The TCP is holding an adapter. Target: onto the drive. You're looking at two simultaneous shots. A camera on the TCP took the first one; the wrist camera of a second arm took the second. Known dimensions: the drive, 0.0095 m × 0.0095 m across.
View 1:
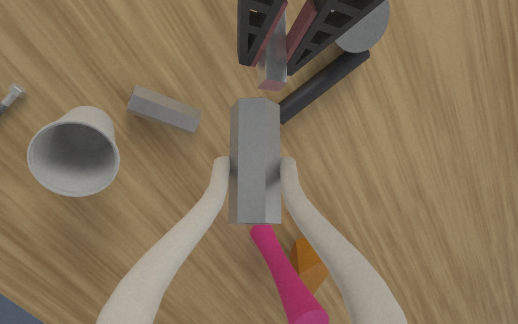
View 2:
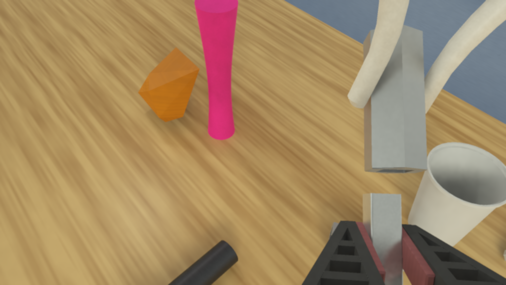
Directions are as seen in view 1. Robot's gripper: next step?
Shift the adapter 7 mm right and 2 mm to the near side. Then push it straight on.
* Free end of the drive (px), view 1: [272, 85]
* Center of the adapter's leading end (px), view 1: [254, 105]
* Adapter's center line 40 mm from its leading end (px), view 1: [254, 205]
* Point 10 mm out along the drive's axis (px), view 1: [272, 109]
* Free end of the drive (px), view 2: [381, 194]
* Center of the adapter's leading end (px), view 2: [394, 171]
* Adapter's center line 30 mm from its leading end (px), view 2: [392, 83]
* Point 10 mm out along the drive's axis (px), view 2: [380, 162]
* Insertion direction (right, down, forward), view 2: [-0.04, 0.99, -0.16]
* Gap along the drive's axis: 8 mm
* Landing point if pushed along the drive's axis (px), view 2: [395, 195]
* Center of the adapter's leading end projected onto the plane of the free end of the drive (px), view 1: [254, 87]

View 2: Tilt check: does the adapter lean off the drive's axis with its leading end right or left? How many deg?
0 degrees

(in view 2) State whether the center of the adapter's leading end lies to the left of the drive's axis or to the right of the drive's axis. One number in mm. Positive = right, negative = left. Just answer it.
4
